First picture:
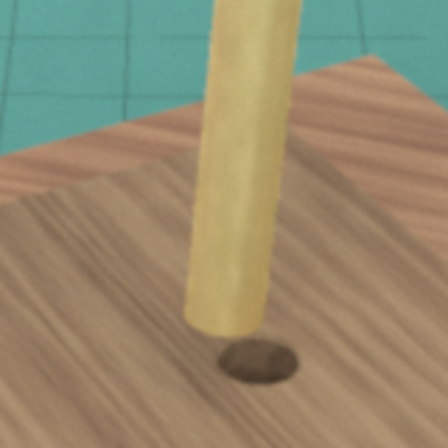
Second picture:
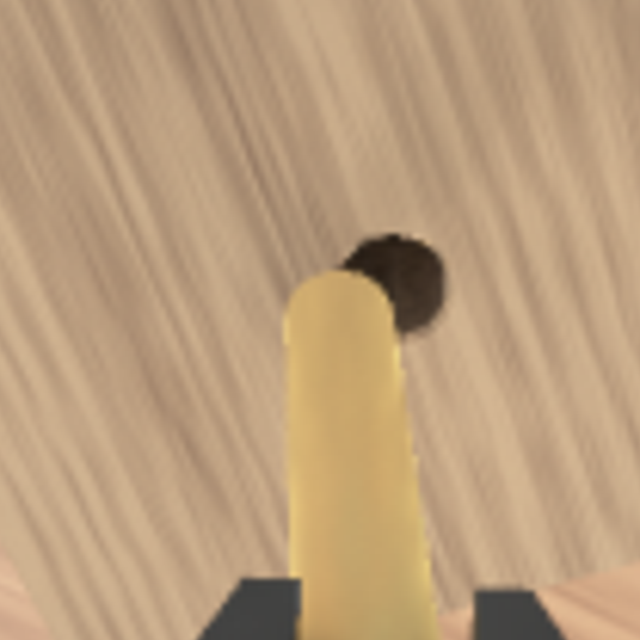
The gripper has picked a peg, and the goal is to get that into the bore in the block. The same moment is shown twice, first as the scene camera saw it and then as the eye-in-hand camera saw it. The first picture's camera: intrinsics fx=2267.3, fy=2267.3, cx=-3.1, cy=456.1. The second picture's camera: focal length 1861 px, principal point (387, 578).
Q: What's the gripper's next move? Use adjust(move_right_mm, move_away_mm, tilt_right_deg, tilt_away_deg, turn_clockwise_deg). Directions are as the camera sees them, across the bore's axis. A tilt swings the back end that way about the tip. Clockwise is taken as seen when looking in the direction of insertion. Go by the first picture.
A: adjust(4.5, 1.1, -3, -3, 0)
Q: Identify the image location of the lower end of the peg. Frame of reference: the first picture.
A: (224, 315)
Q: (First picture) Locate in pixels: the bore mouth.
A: (258, 358)
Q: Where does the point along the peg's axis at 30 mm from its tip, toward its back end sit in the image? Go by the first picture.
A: (248, 94)
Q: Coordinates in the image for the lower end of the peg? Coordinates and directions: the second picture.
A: (339, 322)
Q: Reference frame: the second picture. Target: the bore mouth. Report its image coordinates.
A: (392, 288)
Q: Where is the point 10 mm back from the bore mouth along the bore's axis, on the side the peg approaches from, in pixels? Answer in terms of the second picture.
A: (391, 338)
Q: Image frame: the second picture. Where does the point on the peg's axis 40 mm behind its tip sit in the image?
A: (358, 554)
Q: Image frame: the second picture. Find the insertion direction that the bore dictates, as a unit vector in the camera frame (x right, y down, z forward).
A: [0.01, -0.56, 0.83]
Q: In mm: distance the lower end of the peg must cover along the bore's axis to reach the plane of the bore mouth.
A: 7.0 mm
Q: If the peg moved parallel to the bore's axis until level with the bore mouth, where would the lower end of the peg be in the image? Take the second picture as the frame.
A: (341, 288)
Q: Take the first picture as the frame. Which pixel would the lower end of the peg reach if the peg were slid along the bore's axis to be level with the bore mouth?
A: (222, 361)
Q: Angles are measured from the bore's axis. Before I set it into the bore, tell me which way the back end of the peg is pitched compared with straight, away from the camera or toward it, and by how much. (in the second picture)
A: Toward the camera by 3°
